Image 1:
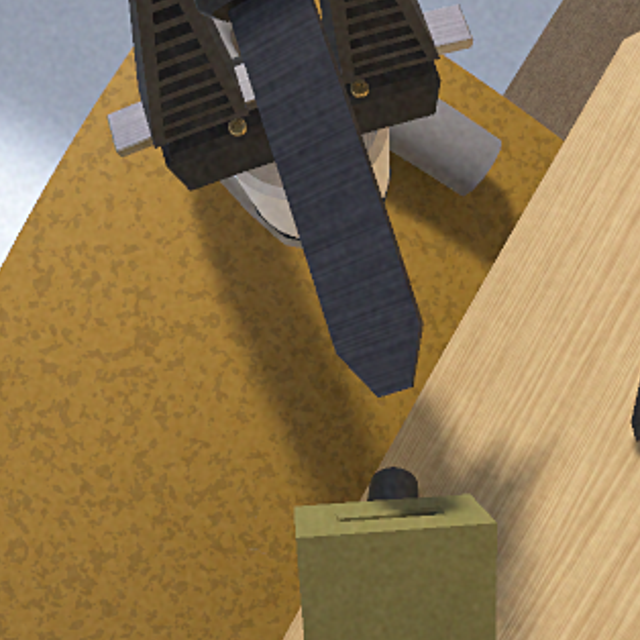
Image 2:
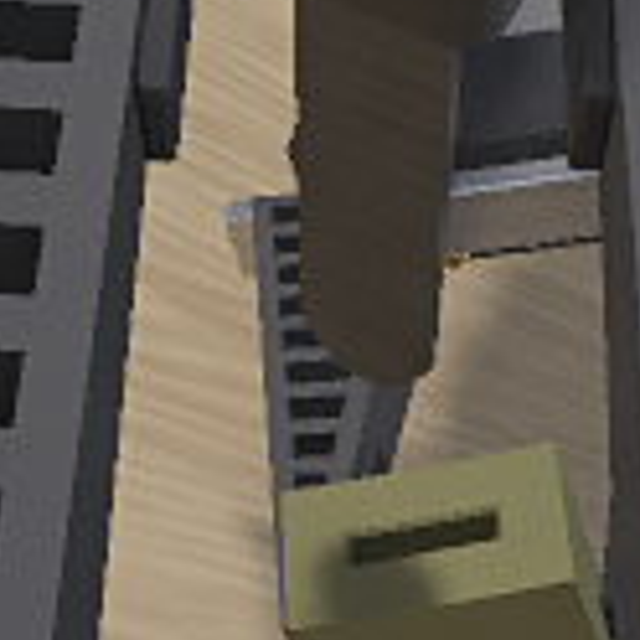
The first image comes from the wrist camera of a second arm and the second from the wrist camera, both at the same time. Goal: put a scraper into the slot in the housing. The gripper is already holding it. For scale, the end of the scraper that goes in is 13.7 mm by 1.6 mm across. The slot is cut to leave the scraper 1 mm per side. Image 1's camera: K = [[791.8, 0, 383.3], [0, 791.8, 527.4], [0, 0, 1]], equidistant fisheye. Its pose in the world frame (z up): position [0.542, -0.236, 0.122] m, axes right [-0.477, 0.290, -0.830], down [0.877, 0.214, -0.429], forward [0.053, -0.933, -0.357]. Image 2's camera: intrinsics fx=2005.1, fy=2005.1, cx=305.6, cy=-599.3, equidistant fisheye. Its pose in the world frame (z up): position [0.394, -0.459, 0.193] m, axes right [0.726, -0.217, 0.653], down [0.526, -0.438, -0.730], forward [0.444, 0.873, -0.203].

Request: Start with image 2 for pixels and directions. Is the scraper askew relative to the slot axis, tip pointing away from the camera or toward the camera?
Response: Away
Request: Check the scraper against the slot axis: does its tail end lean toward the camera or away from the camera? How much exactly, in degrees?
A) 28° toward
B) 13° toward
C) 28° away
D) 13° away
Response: B
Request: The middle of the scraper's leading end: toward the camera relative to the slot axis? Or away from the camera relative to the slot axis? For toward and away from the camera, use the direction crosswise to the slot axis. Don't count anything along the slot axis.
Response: Away
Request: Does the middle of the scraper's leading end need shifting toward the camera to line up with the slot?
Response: Yes
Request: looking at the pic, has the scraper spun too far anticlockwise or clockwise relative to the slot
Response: clockwise
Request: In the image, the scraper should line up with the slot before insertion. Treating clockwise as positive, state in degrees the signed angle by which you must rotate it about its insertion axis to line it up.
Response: -32°
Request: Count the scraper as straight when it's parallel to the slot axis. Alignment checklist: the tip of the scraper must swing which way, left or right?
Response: right
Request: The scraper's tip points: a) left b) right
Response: a
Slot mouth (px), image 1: [390, 514]
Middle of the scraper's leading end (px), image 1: [395, 392]
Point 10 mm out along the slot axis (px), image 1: [387, 451]
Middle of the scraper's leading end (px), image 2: [366, 376]
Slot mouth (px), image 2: [422, 536]
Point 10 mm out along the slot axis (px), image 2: [400, 490]
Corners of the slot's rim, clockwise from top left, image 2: [348, 535], [494, 509], [498, 536], [350, 563]
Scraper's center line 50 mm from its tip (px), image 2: [374, 101]
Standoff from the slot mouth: 20.1 mm
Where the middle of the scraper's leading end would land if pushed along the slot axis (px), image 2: [412, 476]
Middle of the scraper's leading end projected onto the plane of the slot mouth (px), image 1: [400, 528]
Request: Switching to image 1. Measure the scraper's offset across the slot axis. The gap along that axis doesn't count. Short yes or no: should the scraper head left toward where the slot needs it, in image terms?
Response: Yes
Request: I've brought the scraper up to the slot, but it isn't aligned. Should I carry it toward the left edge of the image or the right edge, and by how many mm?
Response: The left edge, 1.5 mm
